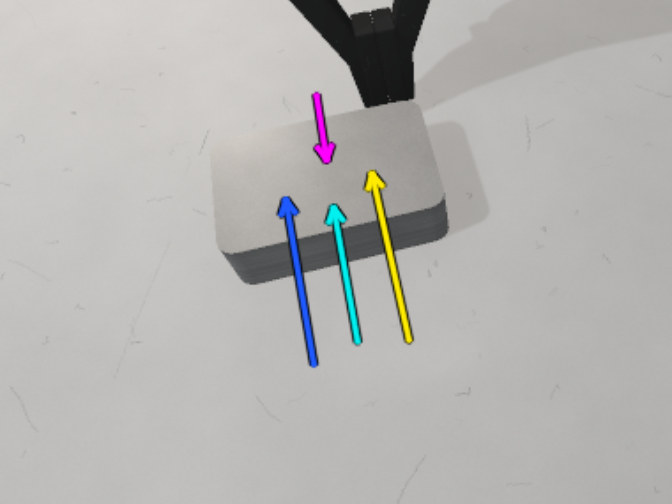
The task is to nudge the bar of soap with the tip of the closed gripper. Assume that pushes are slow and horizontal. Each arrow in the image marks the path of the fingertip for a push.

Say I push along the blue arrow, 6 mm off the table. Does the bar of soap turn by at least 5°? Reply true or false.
true
